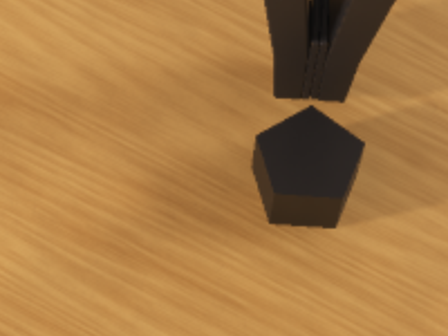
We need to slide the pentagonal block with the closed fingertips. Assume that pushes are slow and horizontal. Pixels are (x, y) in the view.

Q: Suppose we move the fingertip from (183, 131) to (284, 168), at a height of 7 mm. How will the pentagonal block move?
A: It slides along with almost no turn.
